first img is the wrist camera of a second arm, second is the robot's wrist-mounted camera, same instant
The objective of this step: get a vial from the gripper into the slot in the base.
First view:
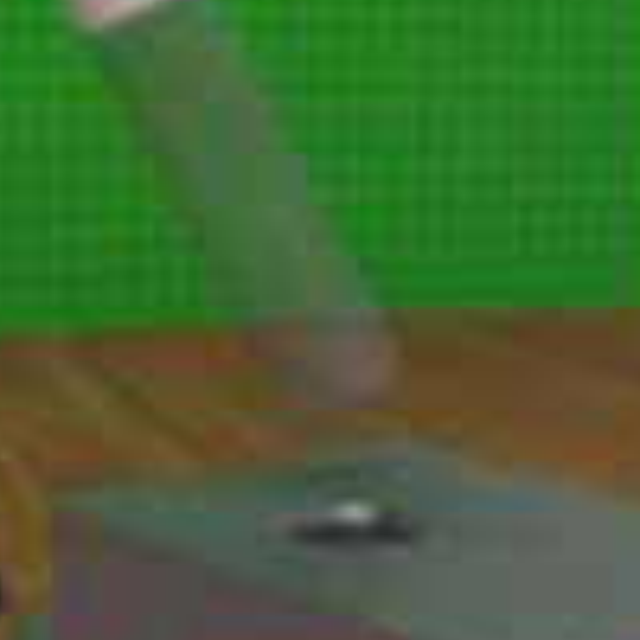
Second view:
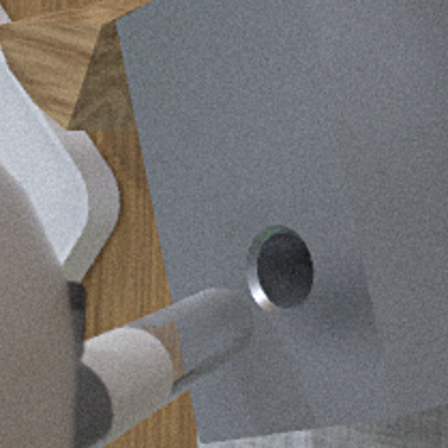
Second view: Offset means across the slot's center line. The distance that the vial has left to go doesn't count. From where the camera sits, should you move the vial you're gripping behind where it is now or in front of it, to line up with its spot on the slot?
In front
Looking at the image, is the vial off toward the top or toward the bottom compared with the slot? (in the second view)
It's off toward the bottom of the image.
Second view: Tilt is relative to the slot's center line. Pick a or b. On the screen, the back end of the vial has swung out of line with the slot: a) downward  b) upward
a
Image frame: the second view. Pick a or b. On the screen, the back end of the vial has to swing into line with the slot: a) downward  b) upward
b
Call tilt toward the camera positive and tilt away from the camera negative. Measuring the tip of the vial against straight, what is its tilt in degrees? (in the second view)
-30°
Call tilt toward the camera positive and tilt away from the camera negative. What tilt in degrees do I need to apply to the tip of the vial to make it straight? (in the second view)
+30°
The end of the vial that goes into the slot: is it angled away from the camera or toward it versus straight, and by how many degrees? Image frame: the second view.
Away from the camera, 30°
